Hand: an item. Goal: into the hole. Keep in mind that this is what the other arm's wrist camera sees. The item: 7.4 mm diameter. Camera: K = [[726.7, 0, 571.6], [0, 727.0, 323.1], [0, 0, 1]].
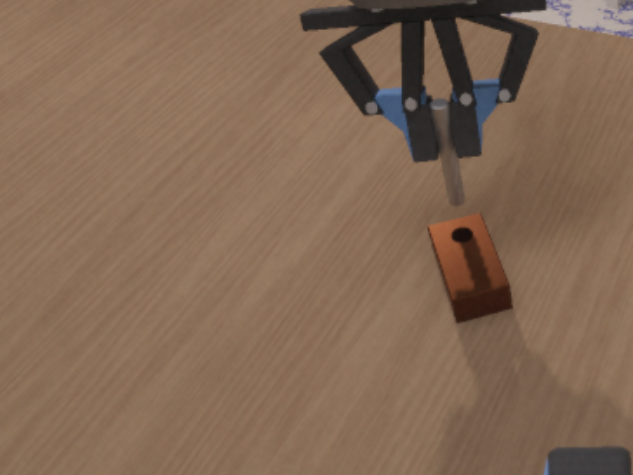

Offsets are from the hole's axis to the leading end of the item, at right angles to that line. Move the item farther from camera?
No

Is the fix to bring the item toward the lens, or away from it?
Toward the lens, 12.1 mm.

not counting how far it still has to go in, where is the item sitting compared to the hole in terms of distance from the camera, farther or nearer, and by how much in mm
farther, 12.1 mm
